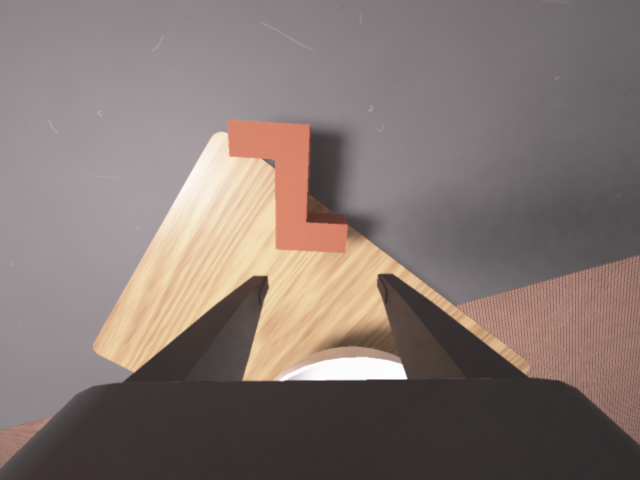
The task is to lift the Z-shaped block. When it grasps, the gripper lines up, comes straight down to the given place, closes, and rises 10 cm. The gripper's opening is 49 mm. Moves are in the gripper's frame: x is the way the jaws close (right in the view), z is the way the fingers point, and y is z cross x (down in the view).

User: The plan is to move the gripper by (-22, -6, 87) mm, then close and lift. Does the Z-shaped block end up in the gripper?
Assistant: No.

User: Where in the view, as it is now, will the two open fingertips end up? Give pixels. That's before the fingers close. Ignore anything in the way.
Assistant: (262, 221) and (324, 220)

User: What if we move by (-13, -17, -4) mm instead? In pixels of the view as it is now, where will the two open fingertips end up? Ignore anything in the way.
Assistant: (231, 250) and (349, 248)

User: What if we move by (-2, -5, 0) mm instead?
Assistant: (262, 271) and (372, 269)

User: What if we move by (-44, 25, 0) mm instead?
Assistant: (183, 328) and (284, 327)

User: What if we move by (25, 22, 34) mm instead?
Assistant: (323, 285) and (403, 284)
